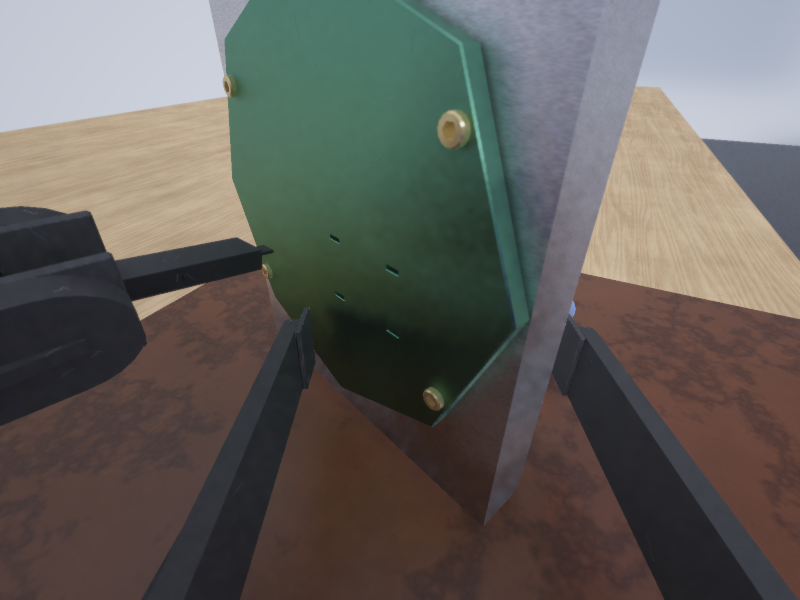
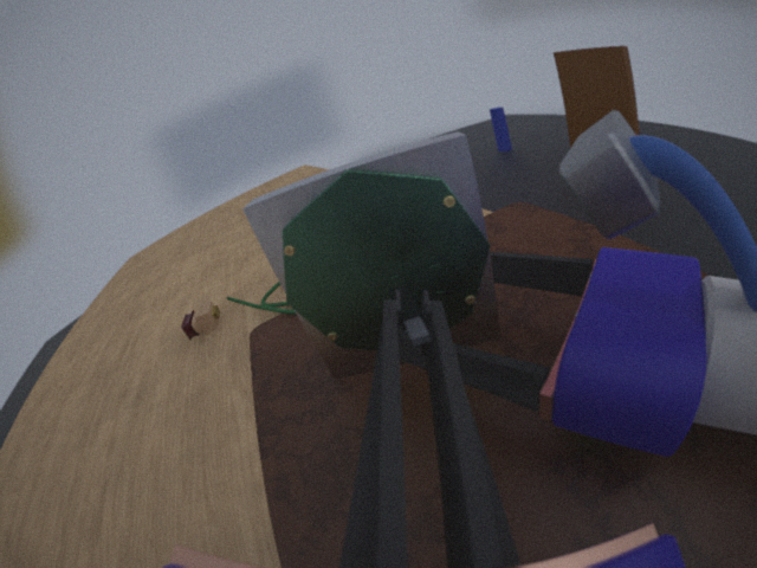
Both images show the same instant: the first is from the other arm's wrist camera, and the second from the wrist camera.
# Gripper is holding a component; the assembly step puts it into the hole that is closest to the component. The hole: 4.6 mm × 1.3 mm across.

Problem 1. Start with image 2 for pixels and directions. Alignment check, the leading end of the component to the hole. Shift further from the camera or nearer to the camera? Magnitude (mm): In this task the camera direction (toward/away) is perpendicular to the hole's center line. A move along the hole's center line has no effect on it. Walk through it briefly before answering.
Image 2: leading end at (396, 287), hole at (392, 276)
Image 1: leading end at (268, 248), hole at (334, 238)
Let g be the gap along the axis, d the offset away from image 2's camera, and s the offset to the right in image 2
s ≈ 1.4 mm
In image 2 it looks 6.2 mm out along the axis: 0.5 g + 0.86 d - 0.01 s = 6.2
In image 1 it looks 15.9 mm out along the axis: 0.87 g + 0.31 d - 0.38 s = 15.9
Solving: g = 20.6 mm, d = -4.7 mm
Answer: further, 4.7 mm
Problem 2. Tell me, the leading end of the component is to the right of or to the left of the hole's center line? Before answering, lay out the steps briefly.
Leading end at (396, 287), hole at (392, 276)
Gap along the axis ≈ 20.5 mm
Pushed straight in, it lands at (394, 268)
Its miss has a component of 2.5 px to the right
Scale that way ≈ 1.73 px/mm
Offset = 2.5 / 1.73 = 1.4 mm
Answer: right
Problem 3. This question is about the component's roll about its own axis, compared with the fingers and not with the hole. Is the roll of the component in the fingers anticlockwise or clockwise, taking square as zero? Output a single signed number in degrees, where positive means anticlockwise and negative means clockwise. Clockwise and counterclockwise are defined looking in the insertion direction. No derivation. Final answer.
+19
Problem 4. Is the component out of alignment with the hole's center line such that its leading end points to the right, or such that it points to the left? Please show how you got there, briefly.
Leading end at (396, 287)
50 mm back along its center line: (417, 332)
If it were straight, that would be at (404, 354)
The difference has a component of 15.1 px to the right
At about 2.56 px/mm, that's 15.1 / 2.56 = 5.9 mm
Its back end leans asin(5.9 / 50) = 7° that way, so its leading end points to the left
Answer: left
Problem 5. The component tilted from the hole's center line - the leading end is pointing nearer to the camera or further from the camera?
further
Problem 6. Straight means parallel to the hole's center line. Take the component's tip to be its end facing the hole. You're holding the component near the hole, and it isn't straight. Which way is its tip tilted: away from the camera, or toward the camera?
away
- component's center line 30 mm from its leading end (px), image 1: (134, 278)
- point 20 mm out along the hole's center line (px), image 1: (269, 260)
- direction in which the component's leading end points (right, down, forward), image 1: [0.62, -0.29, 0.73]
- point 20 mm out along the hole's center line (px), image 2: (394, 294)
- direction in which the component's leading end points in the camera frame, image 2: [-0.11, -0.33, 0.94]
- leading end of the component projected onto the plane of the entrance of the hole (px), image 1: (337, 226)
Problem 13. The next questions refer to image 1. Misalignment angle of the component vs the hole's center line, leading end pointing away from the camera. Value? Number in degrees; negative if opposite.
+12
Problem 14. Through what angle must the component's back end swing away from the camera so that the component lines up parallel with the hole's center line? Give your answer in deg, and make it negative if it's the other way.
+12
